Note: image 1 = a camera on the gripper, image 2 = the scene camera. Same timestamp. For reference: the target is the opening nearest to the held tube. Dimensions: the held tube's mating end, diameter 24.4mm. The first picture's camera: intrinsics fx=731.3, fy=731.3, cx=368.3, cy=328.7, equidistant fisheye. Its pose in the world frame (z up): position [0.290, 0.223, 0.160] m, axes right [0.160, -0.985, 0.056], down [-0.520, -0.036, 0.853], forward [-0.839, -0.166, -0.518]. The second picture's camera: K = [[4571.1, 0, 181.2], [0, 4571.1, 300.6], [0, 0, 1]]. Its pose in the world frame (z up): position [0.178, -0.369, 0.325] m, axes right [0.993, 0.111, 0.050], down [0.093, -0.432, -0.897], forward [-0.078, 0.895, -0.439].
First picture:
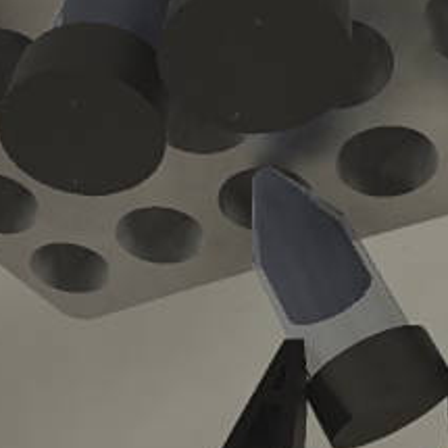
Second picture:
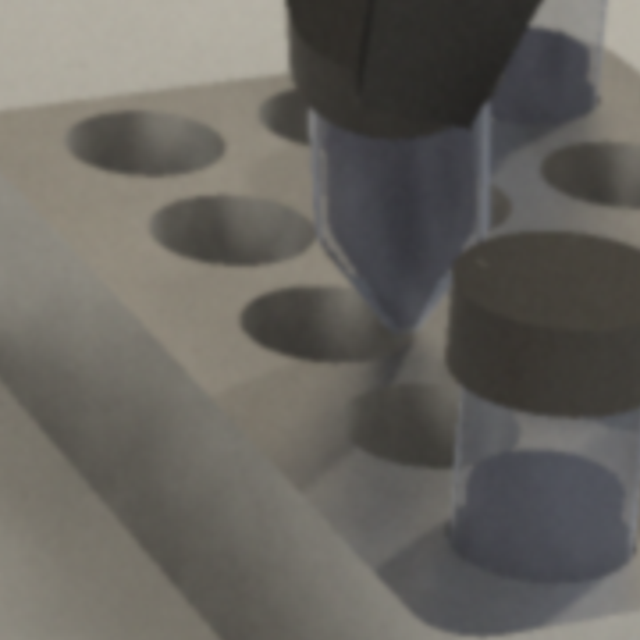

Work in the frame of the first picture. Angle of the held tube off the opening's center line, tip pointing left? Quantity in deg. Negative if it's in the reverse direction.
24.8

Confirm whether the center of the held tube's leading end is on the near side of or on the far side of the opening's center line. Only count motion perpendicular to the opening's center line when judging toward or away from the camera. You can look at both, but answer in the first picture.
near side

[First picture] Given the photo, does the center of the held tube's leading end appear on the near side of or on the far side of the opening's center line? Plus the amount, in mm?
near side, 11 mm

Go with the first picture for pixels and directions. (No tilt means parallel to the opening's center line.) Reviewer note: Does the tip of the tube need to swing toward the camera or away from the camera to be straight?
The tip needs to swing 3.9° away from the camera.

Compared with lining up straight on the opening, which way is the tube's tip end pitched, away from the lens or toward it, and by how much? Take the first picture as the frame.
Toward the lens, 3.9°

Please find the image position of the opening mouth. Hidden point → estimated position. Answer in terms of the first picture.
(266, 200)

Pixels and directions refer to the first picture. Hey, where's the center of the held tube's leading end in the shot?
(263, 175)

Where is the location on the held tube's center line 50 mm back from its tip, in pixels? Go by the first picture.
(355, 344)

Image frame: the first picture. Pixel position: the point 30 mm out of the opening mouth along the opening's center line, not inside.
(263, 297)

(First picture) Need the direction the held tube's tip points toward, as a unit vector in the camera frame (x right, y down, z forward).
[-0.46, -0.82, 0.36]

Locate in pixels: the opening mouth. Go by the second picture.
(326, 323)

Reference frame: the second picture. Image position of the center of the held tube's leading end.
(404, 318)

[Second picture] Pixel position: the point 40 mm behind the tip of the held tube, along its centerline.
(399, 133)

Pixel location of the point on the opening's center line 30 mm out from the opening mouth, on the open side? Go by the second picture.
(340, 133)

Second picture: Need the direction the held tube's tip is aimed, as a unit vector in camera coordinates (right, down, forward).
[0.05, 0.64, 0.77]

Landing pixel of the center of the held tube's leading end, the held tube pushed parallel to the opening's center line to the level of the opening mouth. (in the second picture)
(403, 327)

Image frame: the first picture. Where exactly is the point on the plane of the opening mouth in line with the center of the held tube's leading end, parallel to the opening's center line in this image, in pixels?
(263, 171)
